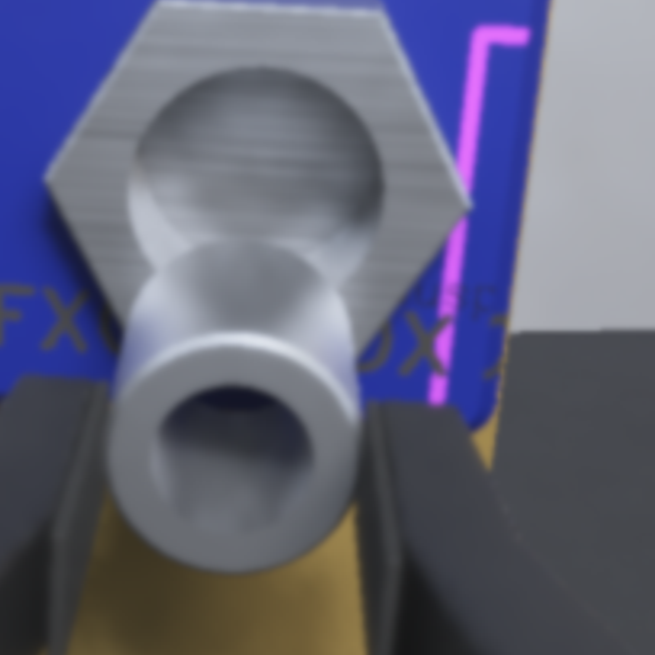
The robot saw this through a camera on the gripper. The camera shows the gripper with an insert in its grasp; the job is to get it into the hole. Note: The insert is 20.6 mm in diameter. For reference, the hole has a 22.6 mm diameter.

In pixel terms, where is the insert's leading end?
(237, 348)
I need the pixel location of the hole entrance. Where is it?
(255, 194)
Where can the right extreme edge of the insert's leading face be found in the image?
(350, 355)
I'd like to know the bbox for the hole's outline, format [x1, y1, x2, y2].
[128, 66, 384, 315]
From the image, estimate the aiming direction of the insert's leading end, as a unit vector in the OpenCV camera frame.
[0.10, -0.39, 0.92]
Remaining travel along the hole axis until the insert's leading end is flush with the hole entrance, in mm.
Hard to tell from nearly end-on: about 0 to 10 mm. A look from the side would settle it.
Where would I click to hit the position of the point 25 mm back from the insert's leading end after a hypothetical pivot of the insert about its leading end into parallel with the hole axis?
(229, 453)
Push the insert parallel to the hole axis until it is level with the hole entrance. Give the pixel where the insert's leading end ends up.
(238, 347)
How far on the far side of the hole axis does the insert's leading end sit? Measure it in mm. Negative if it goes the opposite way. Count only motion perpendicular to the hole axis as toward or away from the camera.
14.4
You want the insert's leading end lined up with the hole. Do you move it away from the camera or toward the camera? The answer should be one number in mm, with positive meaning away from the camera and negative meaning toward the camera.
-14.4
